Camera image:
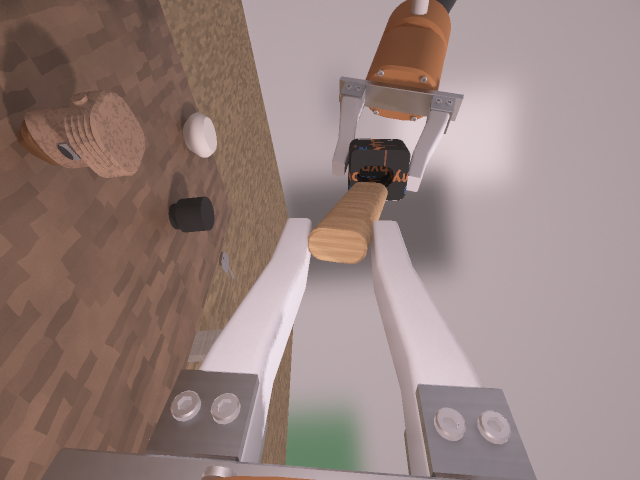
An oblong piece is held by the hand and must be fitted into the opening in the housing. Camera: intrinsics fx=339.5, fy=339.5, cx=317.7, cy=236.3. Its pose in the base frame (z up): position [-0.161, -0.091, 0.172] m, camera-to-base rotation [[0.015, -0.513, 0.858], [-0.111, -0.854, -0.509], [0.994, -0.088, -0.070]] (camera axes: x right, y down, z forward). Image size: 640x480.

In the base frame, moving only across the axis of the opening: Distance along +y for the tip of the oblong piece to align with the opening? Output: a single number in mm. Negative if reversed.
-0.6

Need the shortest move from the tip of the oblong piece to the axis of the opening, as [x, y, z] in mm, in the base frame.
[-0.3, -0.6, 5.4]

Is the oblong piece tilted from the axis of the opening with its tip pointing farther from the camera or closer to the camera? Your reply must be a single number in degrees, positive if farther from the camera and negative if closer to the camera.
11

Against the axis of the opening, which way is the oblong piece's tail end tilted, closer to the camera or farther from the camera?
closer

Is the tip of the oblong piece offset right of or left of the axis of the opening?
left

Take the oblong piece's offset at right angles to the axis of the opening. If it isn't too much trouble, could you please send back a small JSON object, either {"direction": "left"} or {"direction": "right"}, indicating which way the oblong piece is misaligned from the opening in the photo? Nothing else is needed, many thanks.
{"direction": "left"}

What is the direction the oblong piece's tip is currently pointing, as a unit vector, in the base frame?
[0.95, -0.22, 0.22]

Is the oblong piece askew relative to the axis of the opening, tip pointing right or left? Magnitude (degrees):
right, 8°

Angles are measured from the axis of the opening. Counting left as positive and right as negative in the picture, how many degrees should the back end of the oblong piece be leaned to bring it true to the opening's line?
-8°

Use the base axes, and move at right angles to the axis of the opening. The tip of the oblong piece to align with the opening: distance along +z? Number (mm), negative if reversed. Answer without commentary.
5.4

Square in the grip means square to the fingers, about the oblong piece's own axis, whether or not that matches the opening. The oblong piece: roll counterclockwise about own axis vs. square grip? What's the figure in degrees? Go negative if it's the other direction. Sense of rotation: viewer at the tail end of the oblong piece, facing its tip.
-1
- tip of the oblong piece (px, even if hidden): [369, 192]
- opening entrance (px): [375, 177]
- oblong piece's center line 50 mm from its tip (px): [355, 214]
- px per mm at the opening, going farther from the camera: 1.4
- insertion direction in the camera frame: [0.08, -0.48, 0.87]
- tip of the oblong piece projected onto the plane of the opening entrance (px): [366, 177]
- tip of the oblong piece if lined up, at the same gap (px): [378, 192]
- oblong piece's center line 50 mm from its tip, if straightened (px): [375, 230]
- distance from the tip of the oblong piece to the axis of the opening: 5.5 mm
